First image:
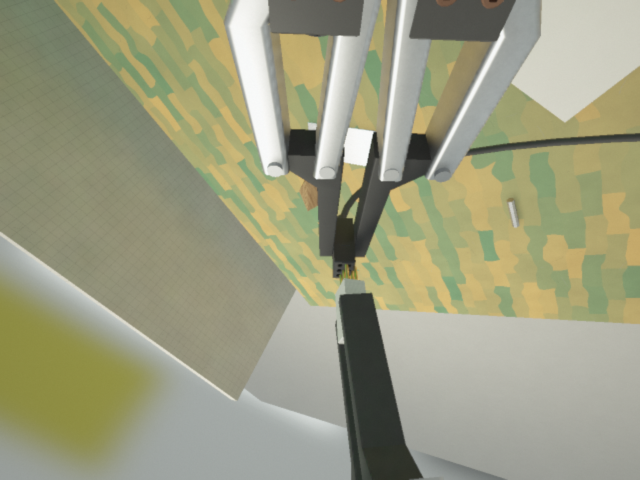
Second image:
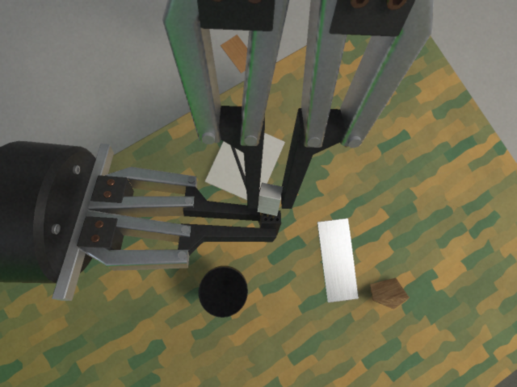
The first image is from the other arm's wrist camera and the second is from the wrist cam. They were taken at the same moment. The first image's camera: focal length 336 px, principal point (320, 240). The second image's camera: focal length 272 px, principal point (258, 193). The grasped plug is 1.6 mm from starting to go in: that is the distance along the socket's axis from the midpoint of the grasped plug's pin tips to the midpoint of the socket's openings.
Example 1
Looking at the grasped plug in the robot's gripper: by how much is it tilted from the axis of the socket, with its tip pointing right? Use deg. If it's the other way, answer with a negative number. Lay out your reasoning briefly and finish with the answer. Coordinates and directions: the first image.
Tip at (347, 271)
10 mm back along its center line: (349, 292)
If it were straight, that would be at (348, 293)
The difference has a component of 1.0 px right
At about 2.65 px/mm, that's 1.0 / 2.65 = 0.4 mm
Its back end leans asin(0.4 / 10) = 2° that way, so its tip points left
Final answer: -2
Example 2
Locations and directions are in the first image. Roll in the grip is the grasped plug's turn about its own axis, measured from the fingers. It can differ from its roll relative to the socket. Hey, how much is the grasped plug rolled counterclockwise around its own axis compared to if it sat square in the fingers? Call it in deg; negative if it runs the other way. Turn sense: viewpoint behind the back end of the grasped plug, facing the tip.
-13
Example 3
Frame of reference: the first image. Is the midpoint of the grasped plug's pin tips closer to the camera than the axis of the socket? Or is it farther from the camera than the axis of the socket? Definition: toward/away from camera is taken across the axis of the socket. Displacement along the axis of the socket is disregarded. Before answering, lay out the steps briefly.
The first image: tip at (347, 271), socket at (343, 270)
The second image: tip at (267, 213), socket at (271, 216)
Let g be the gap along the axis, d the offset away from the first image's camera, and s the offset to the right in the first image
s ≈ 1.6 mm
In the first image it looks 0.1 mm out along the axis: 0.83 g + 0.56 d = 0.1
In the second image it looks -2.5 mm across the axis (right is positive): 0.94 d - 0.34 s = -2.5
Solving: g = 1.5 mm, d = -2.1 mm
Final answer: Closer
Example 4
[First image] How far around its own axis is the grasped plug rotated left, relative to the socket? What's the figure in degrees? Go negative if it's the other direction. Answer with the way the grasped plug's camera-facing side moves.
-13
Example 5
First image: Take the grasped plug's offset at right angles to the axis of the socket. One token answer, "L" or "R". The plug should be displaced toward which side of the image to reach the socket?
L
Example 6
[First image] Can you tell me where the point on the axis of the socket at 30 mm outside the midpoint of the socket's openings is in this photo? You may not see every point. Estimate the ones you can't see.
(346, 342)
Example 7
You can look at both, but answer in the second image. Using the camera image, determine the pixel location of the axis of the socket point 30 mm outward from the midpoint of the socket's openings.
(276, 194)
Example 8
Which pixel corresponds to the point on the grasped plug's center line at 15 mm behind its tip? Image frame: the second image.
(269, 202)
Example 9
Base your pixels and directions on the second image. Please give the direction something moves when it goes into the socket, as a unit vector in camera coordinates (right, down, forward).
[-0.04, 0.45, 0.89]
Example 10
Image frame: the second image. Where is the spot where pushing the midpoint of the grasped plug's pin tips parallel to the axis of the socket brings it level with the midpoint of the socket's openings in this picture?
(267, 214)
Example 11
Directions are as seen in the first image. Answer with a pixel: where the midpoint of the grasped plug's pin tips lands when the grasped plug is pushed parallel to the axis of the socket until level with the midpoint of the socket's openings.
(347, 267)
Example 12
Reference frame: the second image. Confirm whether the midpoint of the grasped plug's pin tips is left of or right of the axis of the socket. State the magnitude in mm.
2.5 mm left
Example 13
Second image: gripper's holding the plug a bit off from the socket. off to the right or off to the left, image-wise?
to the left
